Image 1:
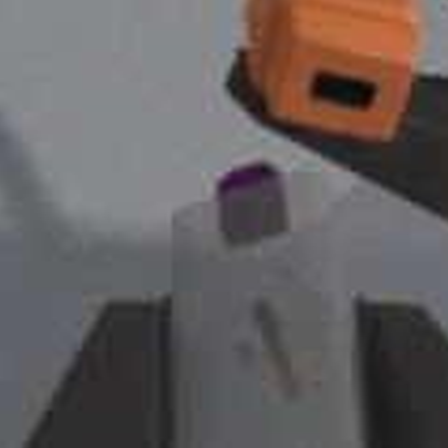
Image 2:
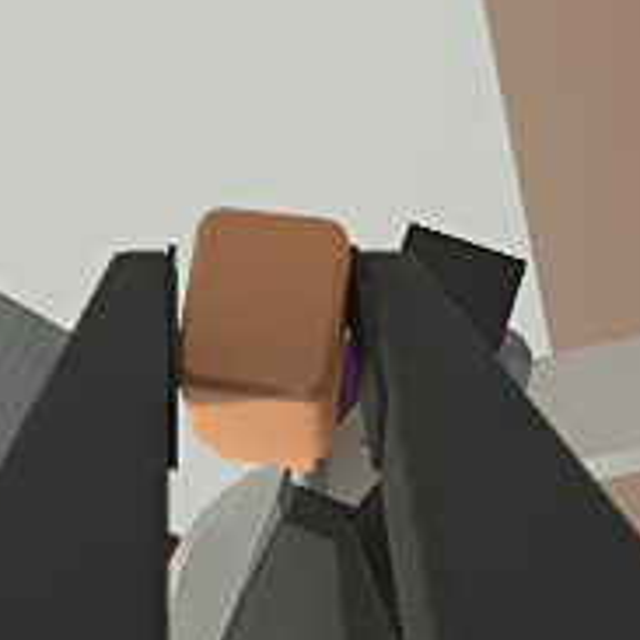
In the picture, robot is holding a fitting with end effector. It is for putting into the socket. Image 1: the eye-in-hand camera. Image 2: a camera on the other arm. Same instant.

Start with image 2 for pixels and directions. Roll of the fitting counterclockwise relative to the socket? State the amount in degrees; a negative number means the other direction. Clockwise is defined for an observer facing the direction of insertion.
33

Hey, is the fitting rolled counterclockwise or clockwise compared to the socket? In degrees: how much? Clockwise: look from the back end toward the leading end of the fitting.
33 degrees counterclockwise

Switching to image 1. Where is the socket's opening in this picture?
(342, 91)

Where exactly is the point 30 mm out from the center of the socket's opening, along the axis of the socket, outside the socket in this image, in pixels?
(377, 263)

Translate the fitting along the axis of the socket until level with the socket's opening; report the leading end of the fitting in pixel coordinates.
(244, 121)

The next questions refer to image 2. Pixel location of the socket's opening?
(274, 398)

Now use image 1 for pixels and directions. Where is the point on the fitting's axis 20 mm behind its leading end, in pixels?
(259, 295)

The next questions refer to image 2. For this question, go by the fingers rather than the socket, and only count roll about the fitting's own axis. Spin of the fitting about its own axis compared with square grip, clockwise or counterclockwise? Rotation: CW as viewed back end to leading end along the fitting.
Counterclockwise

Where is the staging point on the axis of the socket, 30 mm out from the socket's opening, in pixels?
(284, 489)

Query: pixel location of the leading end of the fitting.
(344, 356)

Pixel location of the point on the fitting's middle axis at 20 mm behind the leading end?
(344, 420)

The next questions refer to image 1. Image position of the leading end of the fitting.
(249, 172)

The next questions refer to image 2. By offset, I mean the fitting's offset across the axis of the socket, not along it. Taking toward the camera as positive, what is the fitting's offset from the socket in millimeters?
-7.4 mm

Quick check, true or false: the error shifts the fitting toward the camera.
False

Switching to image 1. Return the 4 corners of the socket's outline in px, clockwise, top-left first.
(316, 70), (377, 84), (368, 110), (308, 97)

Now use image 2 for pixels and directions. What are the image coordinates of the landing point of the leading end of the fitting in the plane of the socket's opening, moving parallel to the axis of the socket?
(344, 319)

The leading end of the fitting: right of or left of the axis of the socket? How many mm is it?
6.9 mm right

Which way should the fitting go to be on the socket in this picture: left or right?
left

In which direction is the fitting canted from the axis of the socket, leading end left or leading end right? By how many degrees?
0 degrees
